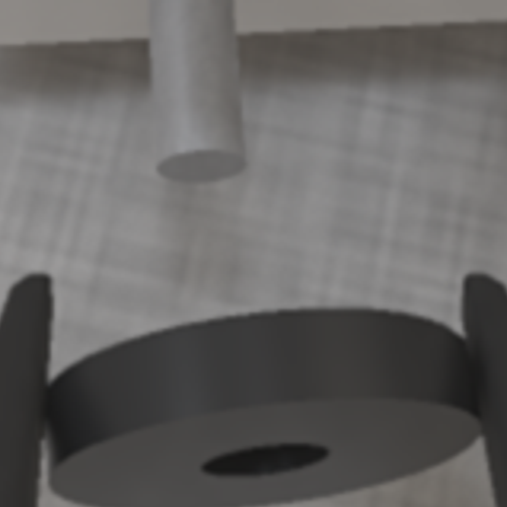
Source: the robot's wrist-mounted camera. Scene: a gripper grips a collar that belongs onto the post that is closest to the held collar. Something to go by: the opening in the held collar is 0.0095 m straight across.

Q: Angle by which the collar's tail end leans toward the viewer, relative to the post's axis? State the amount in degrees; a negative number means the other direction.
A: 0
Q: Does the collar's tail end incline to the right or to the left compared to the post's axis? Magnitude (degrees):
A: 3 degrees right
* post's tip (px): x=201, y=166
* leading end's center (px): x=254, y=374
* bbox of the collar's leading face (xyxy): [42, 306, 465, 432]
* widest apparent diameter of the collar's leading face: 426 px
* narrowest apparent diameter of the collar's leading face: 115 px
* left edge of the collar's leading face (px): x=43, y=400
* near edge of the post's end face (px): x=199, y=150
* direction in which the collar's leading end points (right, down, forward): [-0.11, -0.84, 0.54]
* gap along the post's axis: 16.7 mm
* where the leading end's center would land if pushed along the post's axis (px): x=238, y=162
